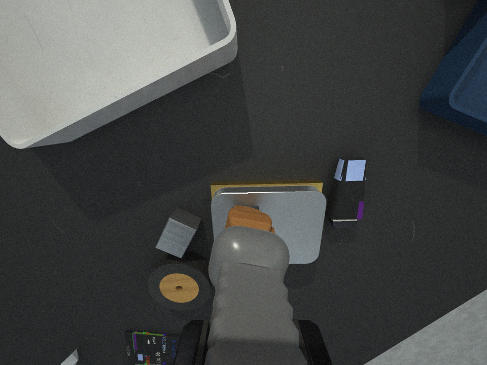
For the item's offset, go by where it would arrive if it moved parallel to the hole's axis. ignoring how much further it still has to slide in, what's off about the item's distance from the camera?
it's too close
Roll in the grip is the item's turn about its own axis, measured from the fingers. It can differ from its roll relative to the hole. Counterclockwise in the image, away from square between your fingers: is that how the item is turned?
No
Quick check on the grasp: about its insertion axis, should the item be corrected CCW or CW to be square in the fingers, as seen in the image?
CCW
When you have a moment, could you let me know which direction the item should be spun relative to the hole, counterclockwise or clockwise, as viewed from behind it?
Counterclockwise
